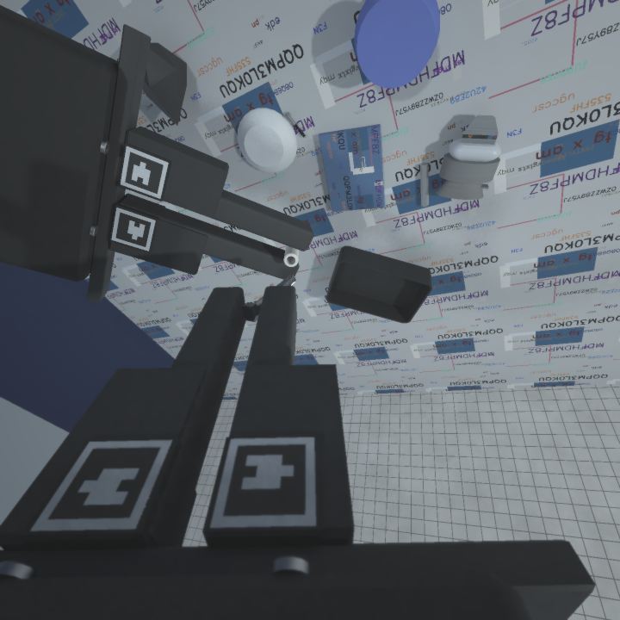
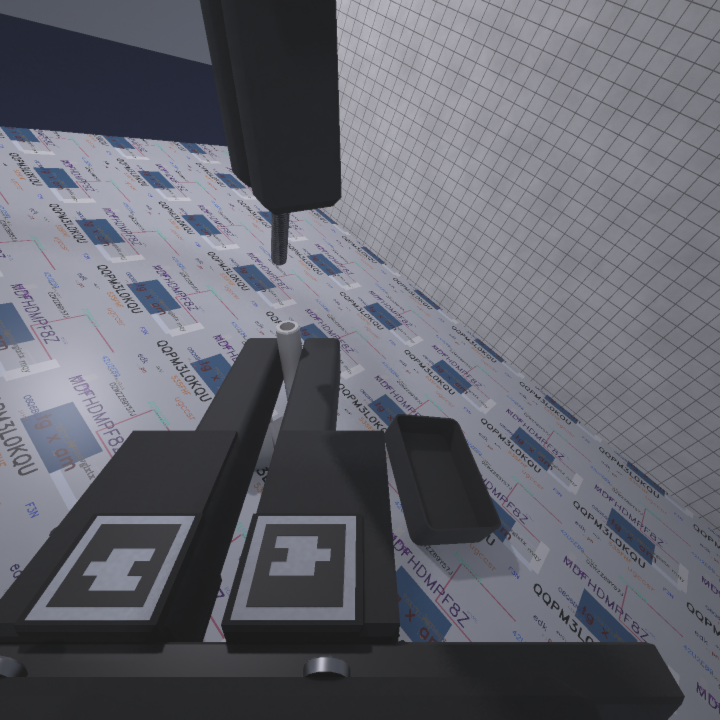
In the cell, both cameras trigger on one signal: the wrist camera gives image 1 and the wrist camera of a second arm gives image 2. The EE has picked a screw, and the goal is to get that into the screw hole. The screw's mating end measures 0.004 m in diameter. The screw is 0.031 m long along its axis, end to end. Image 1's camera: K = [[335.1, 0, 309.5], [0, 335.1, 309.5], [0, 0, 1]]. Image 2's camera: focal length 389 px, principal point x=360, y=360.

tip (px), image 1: x=292, y=279
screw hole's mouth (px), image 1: x=290, y=260
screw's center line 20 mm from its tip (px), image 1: x=266, y=300
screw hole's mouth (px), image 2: x=287, y=326
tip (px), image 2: x=279, y=259
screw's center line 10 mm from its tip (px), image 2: x=279, y=230
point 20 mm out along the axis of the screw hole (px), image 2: x=278, y=259
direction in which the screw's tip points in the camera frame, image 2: [-0.20, 0.44, 0.87]
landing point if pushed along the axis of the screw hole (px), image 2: x=287, y=323
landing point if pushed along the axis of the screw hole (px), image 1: x=293, y=261
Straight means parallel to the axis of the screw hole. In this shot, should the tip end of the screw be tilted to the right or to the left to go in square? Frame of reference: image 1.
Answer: It should be tilted to the left.
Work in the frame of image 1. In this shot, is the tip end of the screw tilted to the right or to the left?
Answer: It's tilted to the right.
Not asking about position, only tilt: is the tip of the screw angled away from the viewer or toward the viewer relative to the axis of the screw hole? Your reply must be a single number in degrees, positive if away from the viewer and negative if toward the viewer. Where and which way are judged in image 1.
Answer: -5
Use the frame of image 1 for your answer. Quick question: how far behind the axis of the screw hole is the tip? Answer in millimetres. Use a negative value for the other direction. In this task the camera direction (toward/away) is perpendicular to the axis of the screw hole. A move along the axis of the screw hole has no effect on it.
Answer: 0.4
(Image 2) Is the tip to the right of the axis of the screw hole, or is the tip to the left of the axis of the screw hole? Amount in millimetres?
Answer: 0.3 mm right
